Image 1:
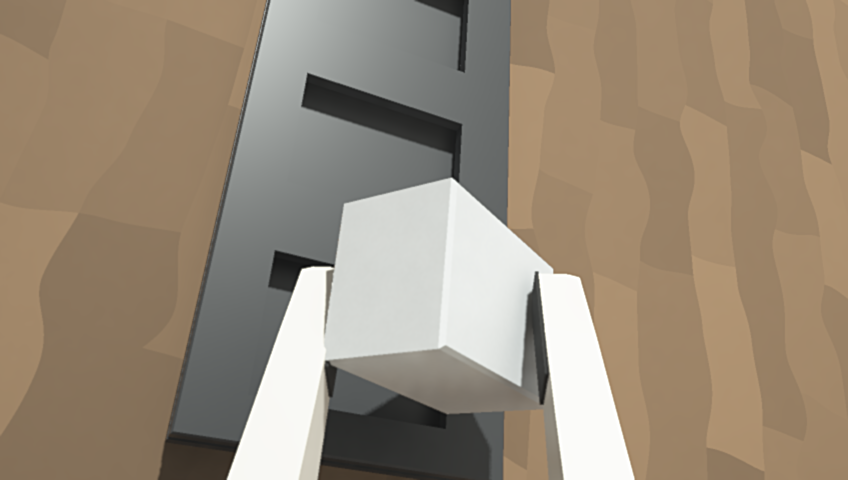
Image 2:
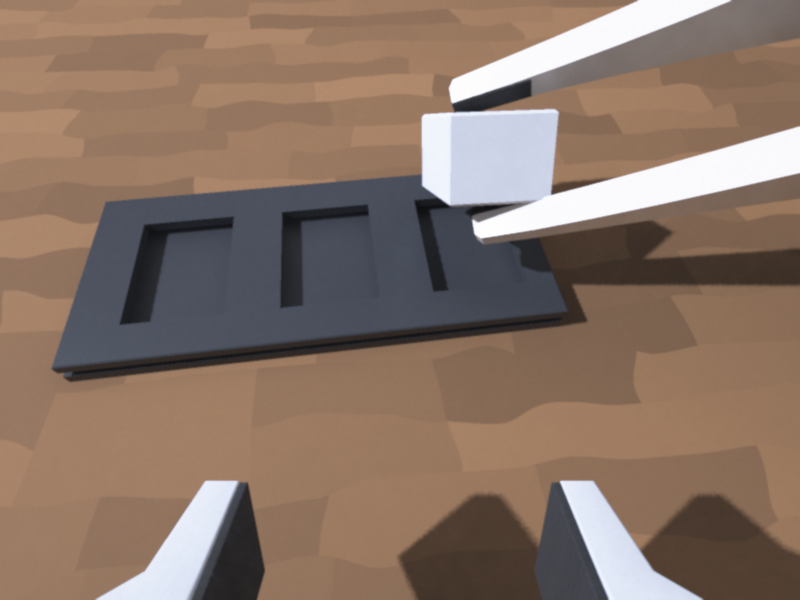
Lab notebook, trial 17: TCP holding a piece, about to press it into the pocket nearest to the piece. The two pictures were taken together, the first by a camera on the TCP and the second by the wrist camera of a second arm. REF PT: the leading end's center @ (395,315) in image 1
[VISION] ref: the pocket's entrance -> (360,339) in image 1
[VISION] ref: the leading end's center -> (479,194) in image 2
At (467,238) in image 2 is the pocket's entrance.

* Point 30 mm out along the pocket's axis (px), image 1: (422,285)
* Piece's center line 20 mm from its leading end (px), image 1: (499,302)
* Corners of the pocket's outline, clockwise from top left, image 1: (274,249), (453,293), (446,429), (248,394)
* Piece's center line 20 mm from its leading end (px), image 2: (481,118)
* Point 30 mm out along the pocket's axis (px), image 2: (481,160)
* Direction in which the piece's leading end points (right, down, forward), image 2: [0.03, 0.92, 0.38]
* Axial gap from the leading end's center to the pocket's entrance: 1.8 cm
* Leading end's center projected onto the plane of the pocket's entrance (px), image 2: (470,237)
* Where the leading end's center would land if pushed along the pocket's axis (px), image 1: (360,345)

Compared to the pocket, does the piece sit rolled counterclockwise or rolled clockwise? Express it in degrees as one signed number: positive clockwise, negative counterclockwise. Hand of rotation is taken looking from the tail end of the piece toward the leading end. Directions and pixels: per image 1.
-1

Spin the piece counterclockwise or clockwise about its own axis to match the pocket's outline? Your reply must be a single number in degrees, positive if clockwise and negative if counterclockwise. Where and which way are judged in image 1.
1

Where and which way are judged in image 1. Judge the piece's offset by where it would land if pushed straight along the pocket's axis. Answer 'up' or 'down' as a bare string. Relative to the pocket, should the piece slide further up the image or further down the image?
up

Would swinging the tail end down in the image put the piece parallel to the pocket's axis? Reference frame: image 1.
No

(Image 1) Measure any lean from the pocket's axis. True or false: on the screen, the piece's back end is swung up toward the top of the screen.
False

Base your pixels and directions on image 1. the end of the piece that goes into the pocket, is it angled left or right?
left
